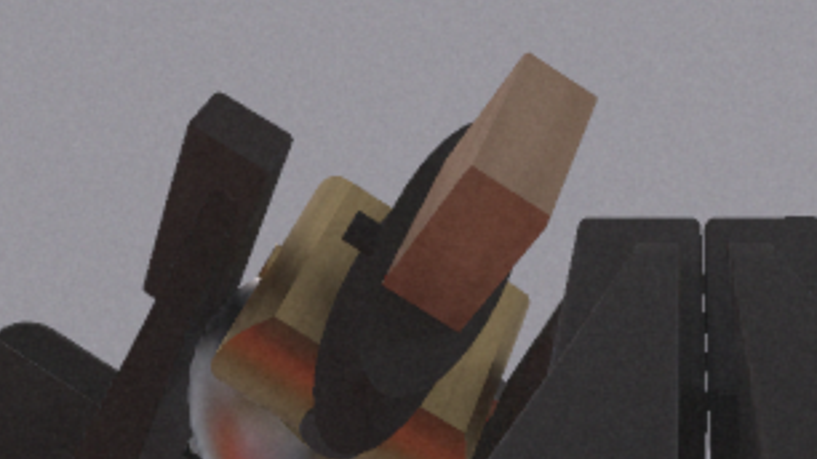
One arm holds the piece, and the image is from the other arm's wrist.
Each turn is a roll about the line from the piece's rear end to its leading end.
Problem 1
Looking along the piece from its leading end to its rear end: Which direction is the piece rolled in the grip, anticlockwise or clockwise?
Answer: Anticlockwise
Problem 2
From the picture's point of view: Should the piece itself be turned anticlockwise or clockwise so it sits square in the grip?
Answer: Clockwise
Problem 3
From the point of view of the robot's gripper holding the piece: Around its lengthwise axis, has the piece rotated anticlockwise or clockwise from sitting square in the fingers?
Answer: Clockwise
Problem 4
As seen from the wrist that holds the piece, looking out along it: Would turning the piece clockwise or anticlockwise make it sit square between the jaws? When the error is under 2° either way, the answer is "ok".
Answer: Anticlockwise
